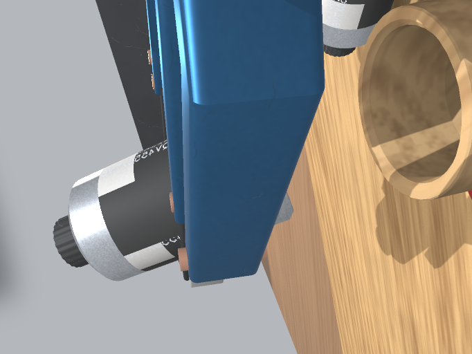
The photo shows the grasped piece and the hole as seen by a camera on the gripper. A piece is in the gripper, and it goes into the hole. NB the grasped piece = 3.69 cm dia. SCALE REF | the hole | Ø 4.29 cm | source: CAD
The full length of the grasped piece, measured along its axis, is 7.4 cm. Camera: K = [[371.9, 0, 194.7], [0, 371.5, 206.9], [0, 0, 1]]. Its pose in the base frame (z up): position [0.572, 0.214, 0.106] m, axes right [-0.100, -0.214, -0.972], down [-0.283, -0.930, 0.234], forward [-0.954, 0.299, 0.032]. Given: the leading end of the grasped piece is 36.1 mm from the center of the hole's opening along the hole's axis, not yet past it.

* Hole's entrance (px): (401, 109)
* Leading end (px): (273, 159)
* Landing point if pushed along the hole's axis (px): (392, 130)
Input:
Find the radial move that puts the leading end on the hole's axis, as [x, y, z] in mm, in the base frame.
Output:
[8.1, 2.2, 0.0]
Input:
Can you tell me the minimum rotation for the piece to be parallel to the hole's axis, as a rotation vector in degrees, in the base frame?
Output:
[-4, 14, 0]
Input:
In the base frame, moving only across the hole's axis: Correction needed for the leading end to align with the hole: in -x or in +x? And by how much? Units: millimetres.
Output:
+x, 8.1 mm
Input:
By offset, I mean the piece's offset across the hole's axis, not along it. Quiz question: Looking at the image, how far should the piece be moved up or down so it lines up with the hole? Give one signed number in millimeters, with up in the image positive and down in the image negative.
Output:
+5.2 mm
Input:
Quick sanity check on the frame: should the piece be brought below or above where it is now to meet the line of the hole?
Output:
Above
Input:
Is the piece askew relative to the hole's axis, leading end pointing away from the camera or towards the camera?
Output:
Towards
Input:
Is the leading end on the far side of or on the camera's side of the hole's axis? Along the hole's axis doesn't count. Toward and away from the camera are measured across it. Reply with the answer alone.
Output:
Far side
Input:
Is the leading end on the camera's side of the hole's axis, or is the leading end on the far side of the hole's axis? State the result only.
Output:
Far side
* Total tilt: 15°
